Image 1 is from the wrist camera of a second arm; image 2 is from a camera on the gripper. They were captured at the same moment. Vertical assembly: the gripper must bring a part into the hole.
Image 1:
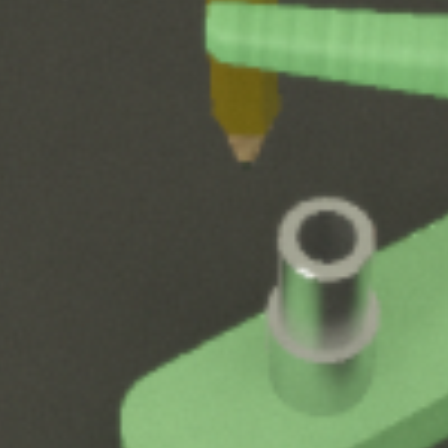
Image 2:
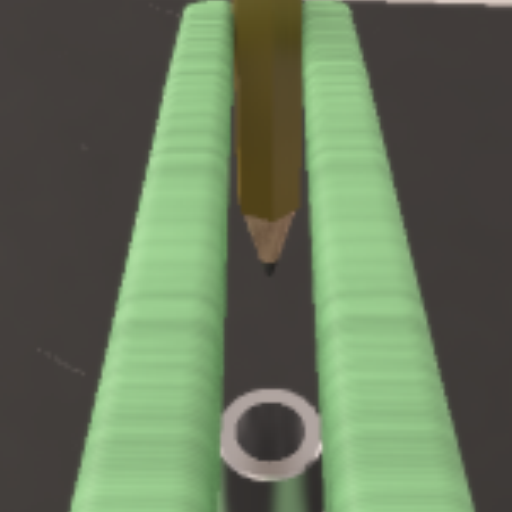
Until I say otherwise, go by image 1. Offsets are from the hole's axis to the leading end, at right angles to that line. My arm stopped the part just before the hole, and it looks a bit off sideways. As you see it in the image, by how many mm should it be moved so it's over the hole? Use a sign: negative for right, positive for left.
-12 mm
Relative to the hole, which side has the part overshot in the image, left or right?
Left
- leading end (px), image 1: (247, 167)
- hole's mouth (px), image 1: (327, 236)
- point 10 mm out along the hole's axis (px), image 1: (328, 202)
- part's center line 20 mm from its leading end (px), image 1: (245, 86)
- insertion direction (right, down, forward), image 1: [-0.05, 0.44, 0.90]
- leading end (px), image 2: (269, 273)
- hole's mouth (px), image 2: (270, 430)
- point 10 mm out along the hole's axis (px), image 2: (269, 380)
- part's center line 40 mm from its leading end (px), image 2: (267, 39)
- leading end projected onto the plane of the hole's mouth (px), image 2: (270, 360)
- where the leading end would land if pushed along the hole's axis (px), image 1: (249, 229)
